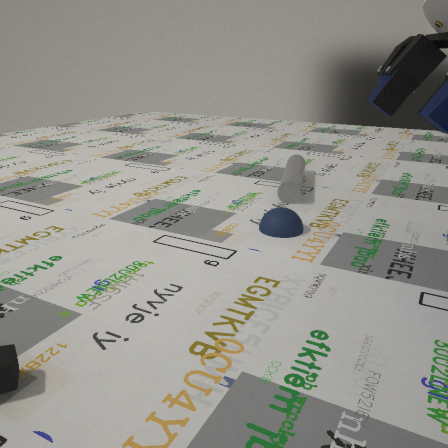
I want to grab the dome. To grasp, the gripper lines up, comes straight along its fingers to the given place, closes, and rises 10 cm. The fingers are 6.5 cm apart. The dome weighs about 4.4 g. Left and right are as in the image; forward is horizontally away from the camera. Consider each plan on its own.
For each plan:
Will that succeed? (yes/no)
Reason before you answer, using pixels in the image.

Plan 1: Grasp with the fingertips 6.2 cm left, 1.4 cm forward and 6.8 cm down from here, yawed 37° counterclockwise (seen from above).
Open fingertips: (256, 202) and (326, 227)
Their height above the table: 1.0 cm
Way in: clear.
The fingers overlap it by 0.3 cm from their tips.
They meet a corner or a slope.
That's too steep for friction to hold.
Answer: no

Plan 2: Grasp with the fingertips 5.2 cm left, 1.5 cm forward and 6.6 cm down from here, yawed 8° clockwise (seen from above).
Open fingertips: (306, 228) and (300, 196)
Their height above the table: 1.2 cm
Way in: clear.
Between the pads: nothing. They close 0.3 cm short of it.
Answer: no
